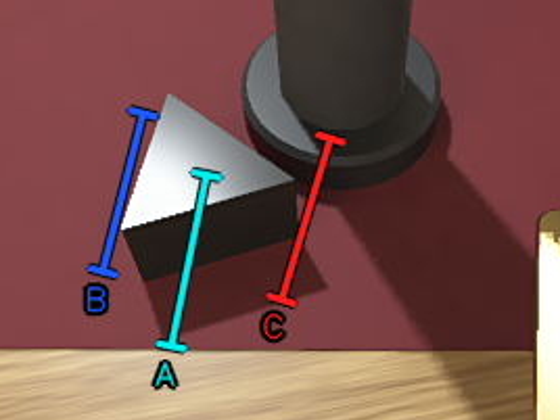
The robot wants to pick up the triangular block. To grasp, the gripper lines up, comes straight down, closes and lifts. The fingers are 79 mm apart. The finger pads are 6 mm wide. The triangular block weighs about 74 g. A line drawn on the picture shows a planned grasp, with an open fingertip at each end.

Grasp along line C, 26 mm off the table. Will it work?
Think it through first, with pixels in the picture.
Open fingertips: (281, 299) and (330, 138)
Way in: clear.
Between the pads: nothing. They close 3 mm to the side of it.
Answer: No
